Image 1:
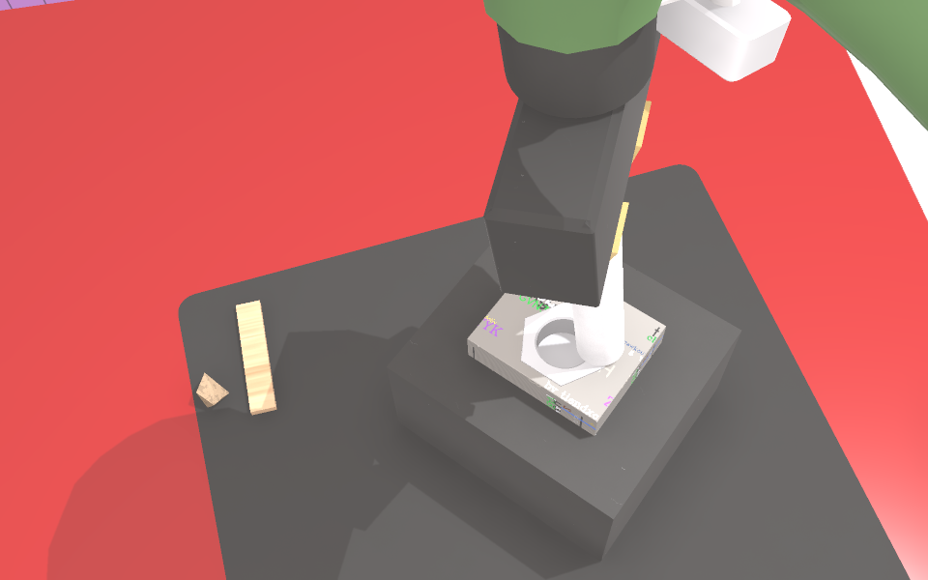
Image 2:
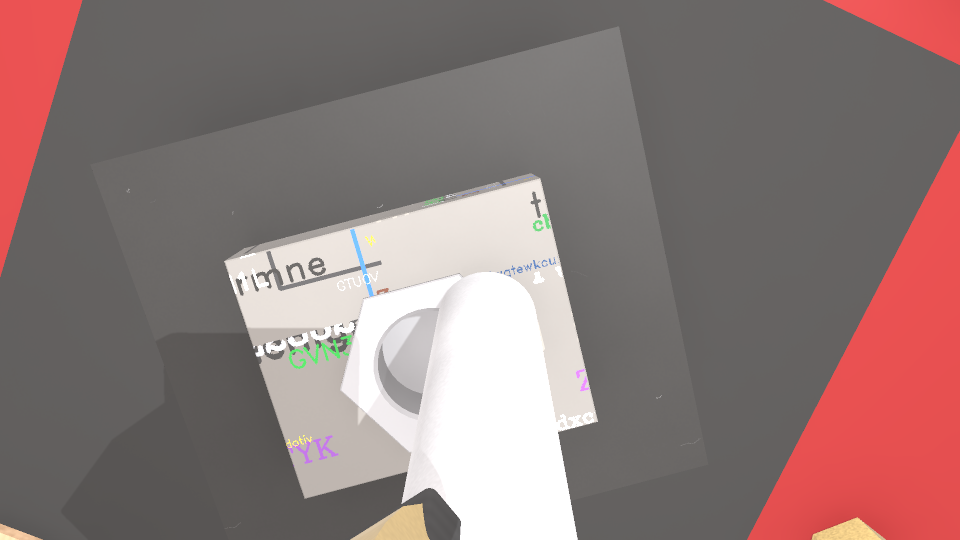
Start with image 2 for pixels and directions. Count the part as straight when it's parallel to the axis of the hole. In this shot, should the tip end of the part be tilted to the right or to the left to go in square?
It should be tilted to the left.
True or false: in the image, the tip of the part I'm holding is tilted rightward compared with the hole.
True
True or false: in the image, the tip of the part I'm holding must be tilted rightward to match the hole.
False
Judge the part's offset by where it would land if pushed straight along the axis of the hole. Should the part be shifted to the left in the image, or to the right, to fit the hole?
It should be shifted to the left.
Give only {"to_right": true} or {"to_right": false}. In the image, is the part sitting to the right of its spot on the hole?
{"to_right": true}
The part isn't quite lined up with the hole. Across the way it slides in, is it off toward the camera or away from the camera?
toward
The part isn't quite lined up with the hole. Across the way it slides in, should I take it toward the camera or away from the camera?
away
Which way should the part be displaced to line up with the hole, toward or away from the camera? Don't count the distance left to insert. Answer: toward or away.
away
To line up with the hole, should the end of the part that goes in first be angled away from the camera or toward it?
away
